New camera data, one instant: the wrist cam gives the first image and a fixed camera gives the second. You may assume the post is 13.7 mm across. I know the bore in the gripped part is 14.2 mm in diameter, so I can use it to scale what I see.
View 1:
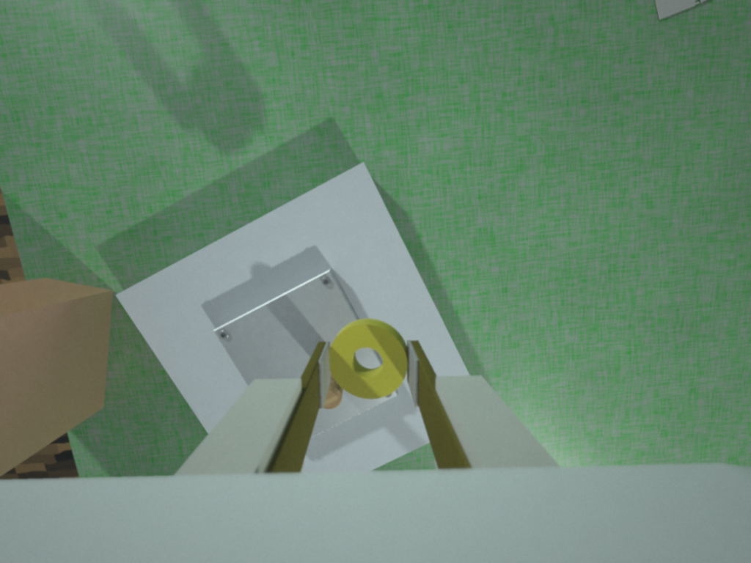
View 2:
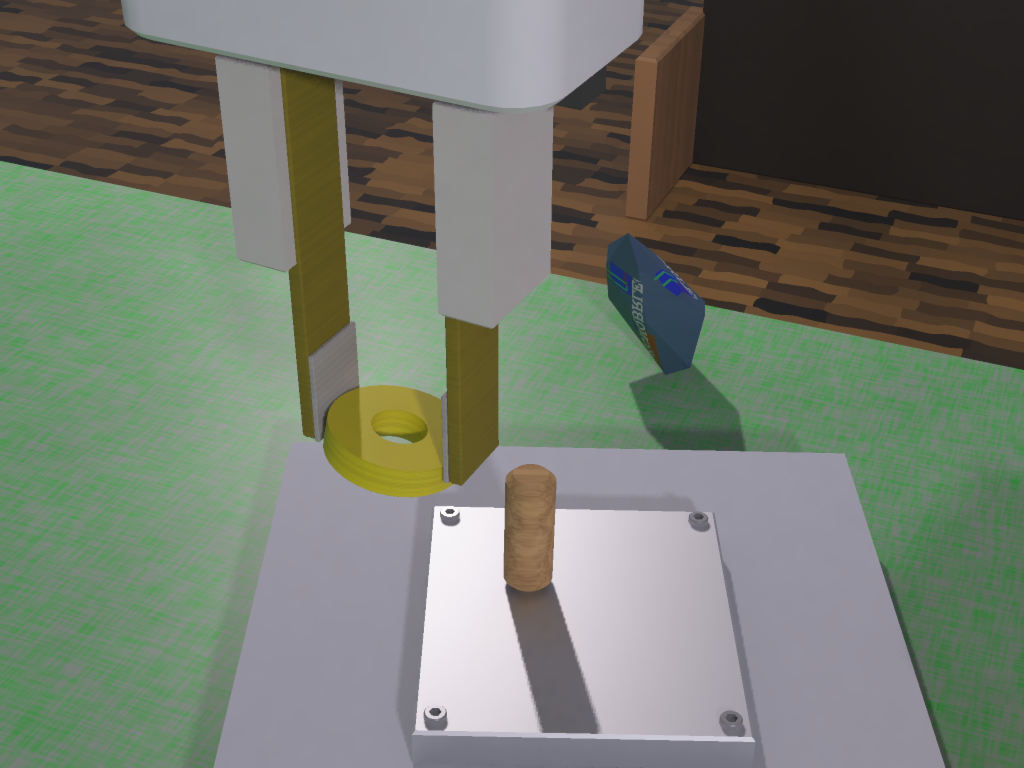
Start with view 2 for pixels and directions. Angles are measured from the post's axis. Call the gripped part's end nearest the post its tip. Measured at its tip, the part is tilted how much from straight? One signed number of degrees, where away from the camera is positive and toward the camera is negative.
+2.1°
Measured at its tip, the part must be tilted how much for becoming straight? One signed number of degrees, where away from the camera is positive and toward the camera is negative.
-2.1°
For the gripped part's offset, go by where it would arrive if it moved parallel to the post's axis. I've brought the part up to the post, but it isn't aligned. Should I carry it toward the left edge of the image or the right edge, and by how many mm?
The right edge, 35 mm
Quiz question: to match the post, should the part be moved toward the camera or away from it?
Away from it
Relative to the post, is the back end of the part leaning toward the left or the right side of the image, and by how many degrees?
Toward the right side, 10.4 degrees
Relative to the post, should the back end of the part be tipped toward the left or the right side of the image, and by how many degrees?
Toward the left side, 10.4 degrees
